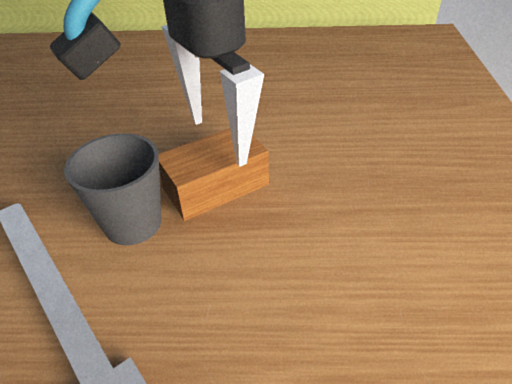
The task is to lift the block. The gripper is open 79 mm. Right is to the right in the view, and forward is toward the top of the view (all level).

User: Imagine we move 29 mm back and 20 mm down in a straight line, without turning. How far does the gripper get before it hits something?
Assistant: About 21 mm
